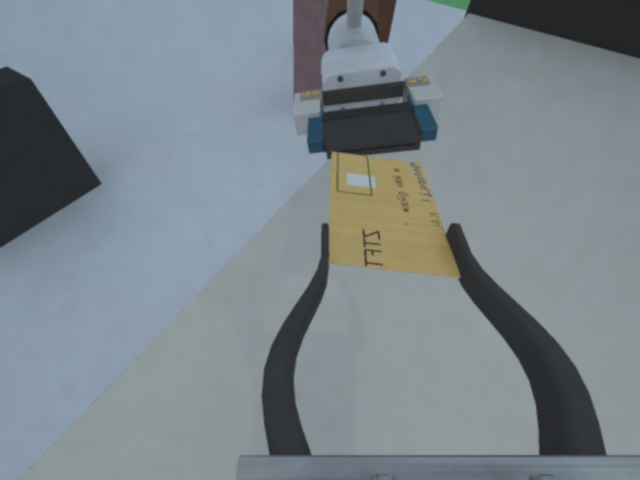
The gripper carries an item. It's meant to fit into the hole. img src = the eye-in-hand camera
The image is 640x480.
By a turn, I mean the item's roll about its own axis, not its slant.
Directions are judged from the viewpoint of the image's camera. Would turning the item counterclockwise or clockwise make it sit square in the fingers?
Counterclockwise

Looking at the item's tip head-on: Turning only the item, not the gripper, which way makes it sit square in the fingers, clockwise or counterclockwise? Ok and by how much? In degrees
Clockwise, 7°

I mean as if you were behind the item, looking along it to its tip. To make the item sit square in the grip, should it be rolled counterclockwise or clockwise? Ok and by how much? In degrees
Counterclockwise, 7°

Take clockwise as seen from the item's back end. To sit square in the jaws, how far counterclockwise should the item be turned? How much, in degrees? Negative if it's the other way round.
7
